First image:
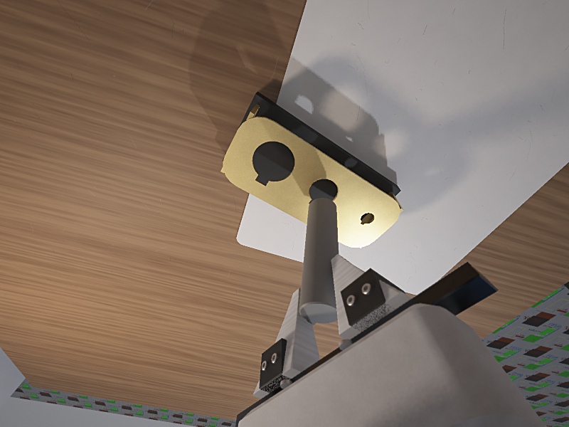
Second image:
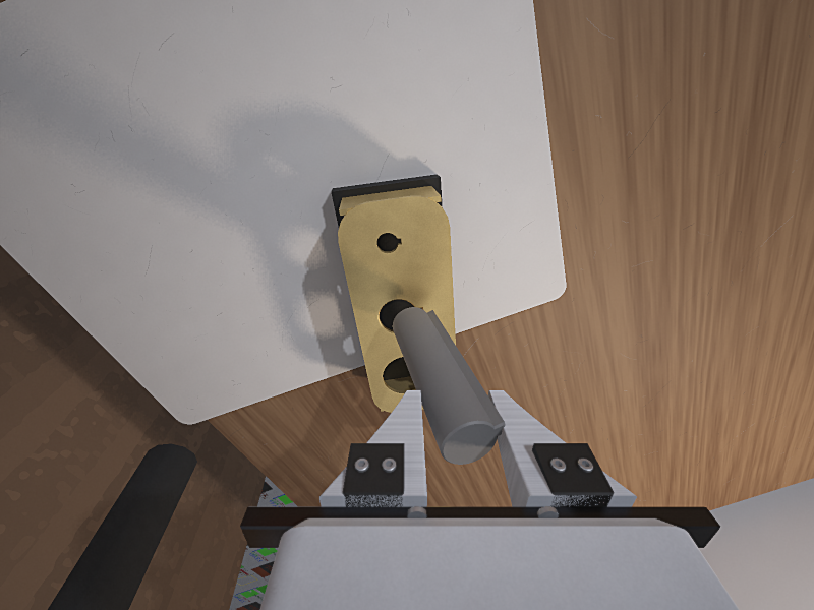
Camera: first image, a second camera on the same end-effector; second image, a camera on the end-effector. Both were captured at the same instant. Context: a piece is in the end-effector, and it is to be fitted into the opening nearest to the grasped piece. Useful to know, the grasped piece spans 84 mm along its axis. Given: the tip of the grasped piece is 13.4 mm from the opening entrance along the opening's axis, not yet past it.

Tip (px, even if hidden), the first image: (322, 208)
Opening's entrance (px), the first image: (323, 192)
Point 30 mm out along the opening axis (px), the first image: (326, 213)
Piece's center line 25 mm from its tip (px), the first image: (321, 231)
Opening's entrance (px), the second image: (398, 316)
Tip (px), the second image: (410, 323)
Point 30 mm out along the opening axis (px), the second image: (403, 346)
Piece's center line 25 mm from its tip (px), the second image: (423, 349)
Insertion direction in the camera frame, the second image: [-0.11, -0.48, 0.87]
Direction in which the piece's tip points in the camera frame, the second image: [-0.24, -0.46, 0.85]
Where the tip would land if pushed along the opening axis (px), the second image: (408, 311)
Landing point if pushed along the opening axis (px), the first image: (321, 199)

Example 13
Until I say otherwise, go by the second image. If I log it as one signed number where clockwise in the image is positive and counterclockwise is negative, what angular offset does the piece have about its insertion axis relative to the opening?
-13°

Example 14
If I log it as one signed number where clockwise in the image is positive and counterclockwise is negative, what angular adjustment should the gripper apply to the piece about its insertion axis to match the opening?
13°

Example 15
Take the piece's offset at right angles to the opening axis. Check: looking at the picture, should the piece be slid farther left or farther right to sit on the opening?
Farther left

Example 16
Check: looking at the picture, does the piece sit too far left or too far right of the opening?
Too far right

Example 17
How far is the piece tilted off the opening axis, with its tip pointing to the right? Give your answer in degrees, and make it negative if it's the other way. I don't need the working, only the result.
-8

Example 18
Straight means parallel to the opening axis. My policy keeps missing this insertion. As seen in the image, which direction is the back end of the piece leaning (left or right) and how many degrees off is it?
Right, 8 degrees

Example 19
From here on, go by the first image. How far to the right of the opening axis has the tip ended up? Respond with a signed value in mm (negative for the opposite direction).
-2.5

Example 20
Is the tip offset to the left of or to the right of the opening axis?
Left
